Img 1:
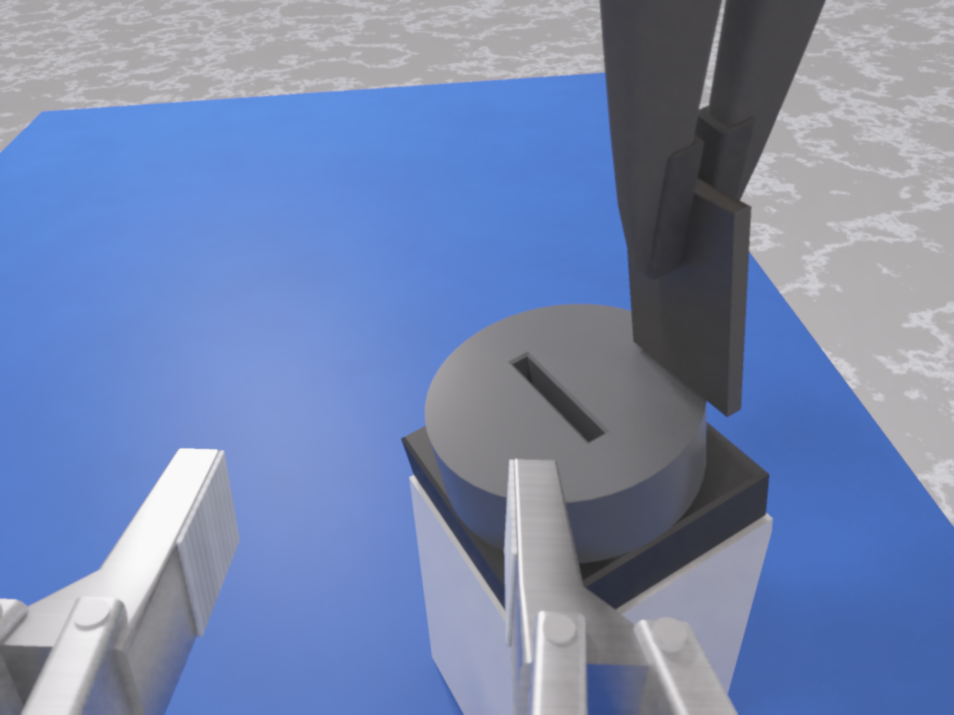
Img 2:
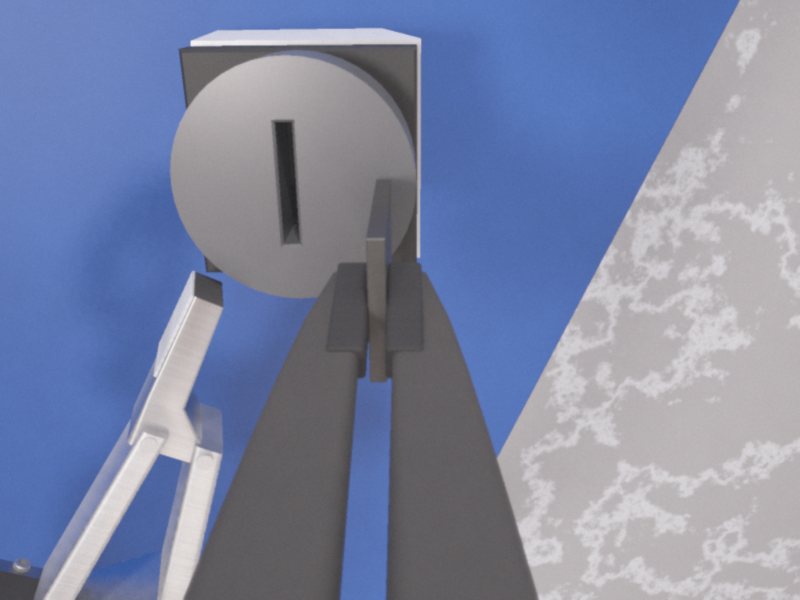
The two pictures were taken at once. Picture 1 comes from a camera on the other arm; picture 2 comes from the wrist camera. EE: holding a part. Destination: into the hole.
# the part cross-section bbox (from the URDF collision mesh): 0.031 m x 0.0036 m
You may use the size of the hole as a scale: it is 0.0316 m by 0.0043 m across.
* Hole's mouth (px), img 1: (555, 394)
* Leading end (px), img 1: (683, 374)
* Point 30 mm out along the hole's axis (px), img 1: (538, 286)
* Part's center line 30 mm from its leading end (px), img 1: (682, 260)
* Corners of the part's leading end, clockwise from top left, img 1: (633, 342), (646, 335), (741, 410), (727, 418)
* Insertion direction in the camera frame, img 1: [0.18, 0.74, 0.65]
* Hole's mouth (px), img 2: (287, 185)
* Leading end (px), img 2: (384, 238)
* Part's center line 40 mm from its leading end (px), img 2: (378, 297)
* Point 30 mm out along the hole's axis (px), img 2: (265, 219)
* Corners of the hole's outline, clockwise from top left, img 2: (274, 122), (291, 122), (299, 245), (283, 245)
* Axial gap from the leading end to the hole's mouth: 1.3 mm
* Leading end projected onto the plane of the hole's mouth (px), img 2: (384, 236)
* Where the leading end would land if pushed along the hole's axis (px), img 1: (683, 378)

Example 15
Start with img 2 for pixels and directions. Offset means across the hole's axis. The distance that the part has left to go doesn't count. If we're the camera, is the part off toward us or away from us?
away from us

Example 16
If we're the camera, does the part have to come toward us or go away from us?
toward us

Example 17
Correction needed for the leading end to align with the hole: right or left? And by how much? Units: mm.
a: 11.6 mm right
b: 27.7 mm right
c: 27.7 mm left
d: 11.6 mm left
c

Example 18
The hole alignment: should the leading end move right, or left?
Left

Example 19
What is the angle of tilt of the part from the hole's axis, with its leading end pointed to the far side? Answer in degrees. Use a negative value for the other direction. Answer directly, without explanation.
0

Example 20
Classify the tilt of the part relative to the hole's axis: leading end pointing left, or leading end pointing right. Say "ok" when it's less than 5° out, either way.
ok

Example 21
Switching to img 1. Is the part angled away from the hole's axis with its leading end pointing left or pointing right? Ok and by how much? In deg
0°
